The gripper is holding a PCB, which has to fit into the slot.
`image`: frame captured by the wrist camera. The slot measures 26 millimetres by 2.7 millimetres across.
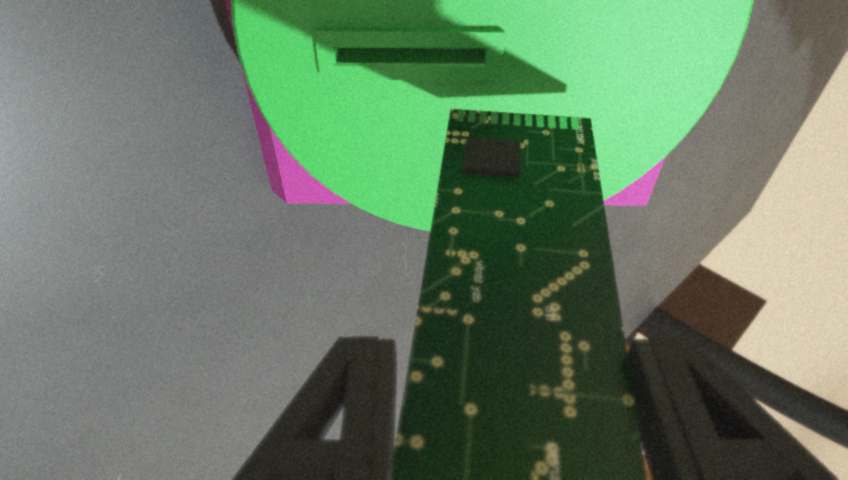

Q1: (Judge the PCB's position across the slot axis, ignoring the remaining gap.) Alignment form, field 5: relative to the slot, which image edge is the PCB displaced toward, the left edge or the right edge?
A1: Right edge
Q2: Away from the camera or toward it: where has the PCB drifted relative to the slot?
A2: Away from it
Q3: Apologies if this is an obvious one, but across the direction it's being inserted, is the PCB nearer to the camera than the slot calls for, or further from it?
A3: further
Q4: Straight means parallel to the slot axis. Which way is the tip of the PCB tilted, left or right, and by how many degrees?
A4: Right, 7.5 degrees
